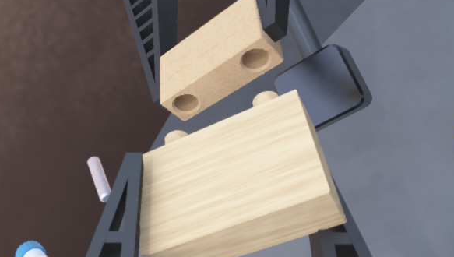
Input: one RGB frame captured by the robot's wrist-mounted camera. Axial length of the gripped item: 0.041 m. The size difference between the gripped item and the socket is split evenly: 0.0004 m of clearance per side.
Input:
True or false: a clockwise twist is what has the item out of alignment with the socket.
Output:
True

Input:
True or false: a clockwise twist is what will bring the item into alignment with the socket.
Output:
False

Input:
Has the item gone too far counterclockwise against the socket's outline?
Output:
No

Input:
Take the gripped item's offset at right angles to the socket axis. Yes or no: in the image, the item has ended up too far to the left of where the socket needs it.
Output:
Yes

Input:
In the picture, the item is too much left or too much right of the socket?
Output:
Too much left

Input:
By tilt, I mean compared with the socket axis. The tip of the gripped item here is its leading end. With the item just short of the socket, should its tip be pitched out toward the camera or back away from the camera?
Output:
Out toward the camera

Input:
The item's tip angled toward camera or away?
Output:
away

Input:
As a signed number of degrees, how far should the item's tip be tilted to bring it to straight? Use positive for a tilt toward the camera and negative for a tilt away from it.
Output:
+2.0°

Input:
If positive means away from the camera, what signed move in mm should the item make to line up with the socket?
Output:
+6 mm

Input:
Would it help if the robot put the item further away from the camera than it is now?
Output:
Yes

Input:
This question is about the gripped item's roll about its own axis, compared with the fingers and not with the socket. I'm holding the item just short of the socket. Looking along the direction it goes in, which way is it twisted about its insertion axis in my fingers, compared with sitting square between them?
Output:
Counterclockwise

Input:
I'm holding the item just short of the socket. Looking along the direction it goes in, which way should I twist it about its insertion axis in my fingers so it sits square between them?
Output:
Clockwise

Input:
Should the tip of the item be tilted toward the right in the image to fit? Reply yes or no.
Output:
yes

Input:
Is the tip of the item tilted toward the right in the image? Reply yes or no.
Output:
no
